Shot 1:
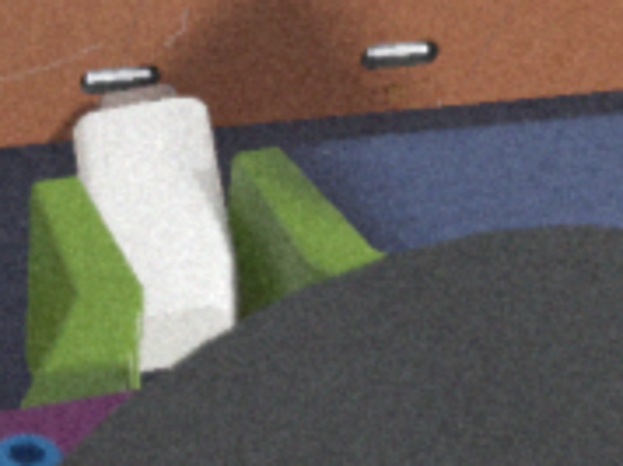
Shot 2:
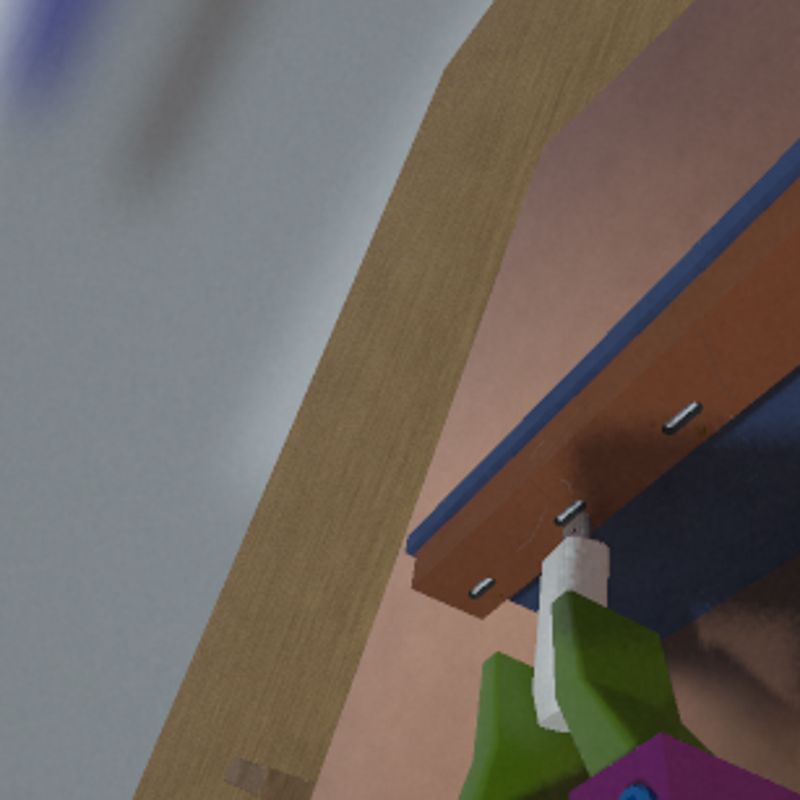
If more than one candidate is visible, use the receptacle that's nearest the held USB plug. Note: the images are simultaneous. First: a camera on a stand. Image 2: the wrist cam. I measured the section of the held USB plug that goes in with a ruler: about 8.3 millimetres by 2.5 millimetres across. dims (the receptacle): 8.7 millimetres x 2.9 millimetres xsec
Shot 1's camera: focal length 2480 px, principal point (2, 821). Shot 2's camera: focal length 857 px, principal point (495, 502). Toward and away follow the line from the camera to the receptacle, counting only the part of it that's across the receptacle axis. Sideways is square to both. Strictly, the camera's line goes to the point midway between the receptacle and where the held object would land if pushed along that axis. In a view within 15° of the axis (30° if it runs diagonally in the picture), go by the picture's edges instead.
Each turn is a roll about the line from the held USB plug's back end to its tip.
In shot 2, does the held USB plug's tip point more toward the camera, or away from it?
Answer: Away
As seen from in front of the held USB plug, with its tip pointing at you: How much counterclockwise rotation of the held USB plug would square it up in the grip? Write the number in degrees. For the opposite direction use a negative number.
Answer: 11.6
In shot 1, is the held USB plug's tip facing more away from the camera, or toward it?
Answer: Away
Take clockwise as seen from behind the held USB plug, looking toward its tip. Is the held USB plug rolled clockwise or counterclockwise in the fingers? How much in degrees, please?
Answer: Counterclockwise, 11.6°
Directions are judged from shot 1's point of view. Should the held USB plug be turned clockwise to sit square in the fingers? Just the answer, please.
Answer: Yes
